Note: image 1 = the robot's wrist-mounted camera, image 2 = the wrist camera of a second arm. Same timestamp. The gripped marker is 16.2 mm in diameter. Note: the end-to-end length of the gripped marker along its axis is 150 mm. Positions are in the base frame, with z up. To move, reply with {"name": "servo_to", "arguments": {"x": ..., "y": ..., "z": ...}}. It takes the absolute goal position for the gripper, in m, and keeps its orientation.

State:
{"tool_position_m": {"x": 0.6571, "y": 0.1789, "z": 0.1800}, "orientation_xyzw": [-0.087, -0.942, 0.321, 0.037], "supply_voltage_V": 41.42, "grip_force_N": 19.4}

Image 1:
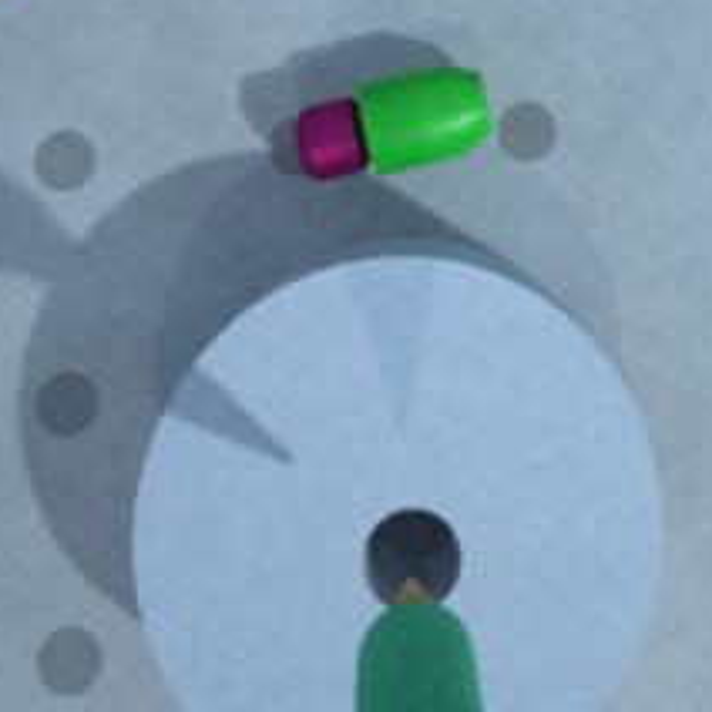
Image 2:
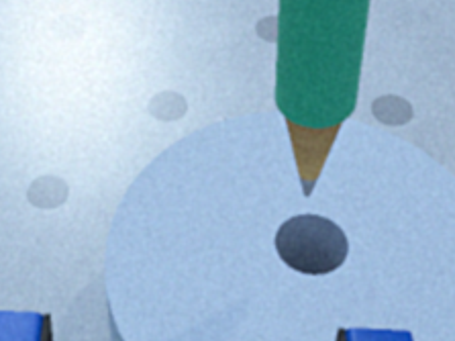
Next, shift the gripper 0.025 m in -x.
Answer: {"name": "servo_to", "arguments": {"x": 0.6321, "y": 0.1789, "z": 0.1800}}
